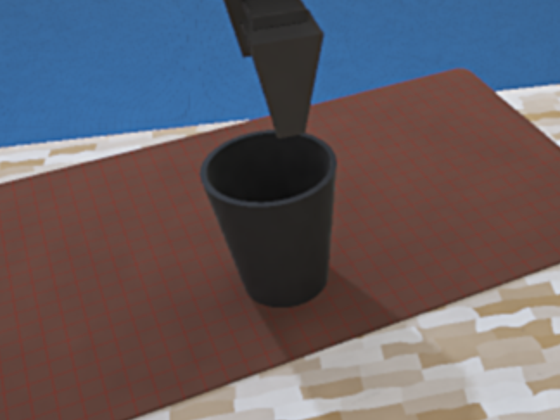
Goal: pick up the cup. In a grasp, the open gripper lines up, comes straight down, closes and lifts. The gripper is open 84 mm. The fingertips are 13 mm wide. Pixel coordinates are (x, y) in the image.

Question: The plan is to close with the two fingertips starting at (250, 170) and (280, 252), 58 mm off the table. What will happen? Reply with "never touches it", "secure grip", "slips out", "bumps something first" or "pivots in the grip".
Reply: secure grip
